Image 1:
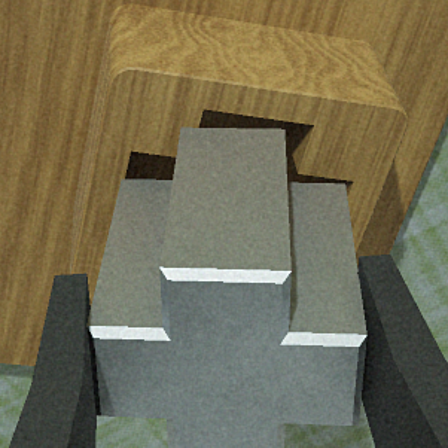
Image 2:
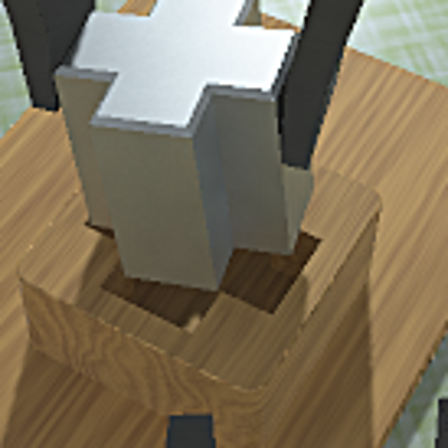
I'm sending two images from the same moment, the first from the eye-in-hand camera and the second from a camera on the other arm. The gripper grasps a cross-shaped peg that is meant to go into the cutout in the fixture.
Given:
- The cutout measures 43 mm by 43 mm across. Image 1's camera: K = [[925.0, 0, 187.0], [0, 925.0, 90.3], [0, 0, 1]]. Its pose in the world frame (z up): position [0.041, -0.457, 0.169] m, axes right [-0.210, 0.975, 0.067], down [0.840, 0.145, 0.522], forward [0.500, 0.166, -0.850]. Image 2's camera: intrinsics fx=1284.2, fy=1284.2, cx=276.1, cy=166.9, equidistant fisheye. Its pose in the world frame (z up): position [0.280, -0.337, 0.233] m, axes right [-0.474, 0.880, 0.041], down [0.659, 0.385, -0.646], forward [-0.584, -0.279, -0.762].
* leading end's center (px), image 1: [232, 218]
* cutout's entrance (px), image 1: [231, 209]
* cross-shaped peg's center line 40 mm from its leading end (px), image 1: [225, 378]
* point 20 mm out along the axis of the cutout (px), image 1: [244, 282]
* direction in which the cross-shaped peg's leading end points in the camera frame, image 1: [0.07, -0.47, 0.88]
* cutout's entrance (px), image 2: [202, 232]
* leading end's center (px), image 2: [203, 210]
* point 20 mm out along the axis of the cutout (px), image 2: [201, 167]
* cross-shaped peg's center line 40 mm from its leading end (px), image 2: [177, 52]
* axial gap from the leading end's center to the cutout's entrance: 4.7 mm
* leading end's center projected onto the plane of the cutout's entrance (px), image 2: [203, 225]
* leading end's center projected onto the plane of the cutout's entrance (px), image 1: [229, 202]
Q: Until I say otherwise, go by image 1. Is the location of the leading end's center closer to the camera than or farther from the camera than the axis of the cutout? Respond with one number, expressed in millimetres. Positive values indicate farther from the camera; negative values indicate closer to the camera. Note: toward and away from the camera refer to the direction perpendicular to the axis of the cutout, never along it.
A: -1.8
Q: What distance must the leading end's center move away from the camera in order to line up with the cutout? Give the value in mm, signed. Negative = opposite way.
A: 1.8
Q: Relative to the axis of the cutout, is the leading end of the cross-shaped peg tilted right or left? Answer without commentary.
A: right
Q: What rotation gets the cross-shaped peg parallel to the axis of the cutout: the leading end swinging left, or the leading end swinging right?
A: left
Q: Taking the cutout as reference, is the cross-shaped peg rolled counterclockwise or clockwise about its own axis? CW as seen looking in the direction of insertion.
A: counterclockwise
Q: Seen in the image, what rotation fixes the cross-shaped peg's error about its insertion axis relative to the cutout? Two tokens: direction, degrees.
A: clockwise 13
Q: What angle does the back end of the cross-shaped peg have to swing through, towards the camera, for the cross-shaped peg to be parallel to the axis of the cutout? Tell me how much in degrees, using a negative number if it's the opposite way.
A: -5
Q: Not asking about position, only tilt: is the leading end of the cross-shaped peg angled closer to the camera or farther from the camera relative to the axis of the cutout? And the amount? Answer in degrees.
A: farther, 5 deg
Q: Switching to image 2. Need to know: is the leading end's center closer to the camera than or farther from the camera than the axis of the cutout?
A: farther
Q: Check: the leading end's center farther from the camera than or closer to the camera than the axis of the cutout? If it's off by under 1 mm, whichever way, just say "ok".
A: farther
